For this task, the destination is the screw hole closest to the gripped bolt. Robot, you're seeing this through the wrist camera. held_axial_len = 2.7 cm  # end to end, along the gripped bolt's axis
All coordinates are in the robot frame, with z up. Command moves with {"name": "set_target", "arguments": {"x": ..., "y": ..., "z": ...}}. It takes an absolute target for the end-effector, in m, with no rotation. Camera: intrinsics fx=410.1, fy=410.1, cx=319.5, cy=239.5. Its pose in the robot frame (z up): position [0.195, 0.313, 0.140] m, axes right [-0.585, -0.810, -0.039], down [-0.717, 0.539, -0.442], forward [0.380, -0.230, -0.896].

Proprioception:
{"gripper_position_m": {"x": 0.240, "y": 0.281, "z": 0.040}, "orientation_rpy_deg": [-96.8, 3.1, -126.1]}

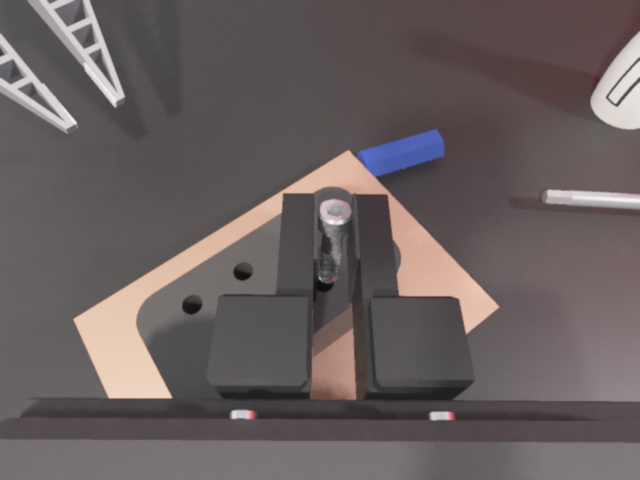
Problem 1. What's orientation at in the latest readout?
[-96.8, 3.1, -126.1]

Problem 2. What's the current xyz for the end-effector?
{"x": 0.240, "y": 0.281, "z": 0.040}

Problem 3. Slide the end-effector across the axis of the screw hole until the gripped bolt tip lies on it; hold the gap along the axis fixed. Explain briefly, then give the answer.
Now at {"x": 0.240, "y": 0.281, "z": 0.040}
Move by {"x": 0.001, "y": 0.001, "z": 0.000}
x: 0.240 + 0.001 = 0.241
y: 0.281 + 0.001 = 0.282
z: 0.040 + 0.000 = 0.040
So: {"name": "set_target", "arguments": {"x": 0.241, "y": 0.282, "z": 0.040}}

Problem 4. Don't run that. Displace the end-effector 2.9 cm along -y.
{"name": "set_target", "arguments": {"x": 0.240, "y": 0.252, "z": 0.040}}
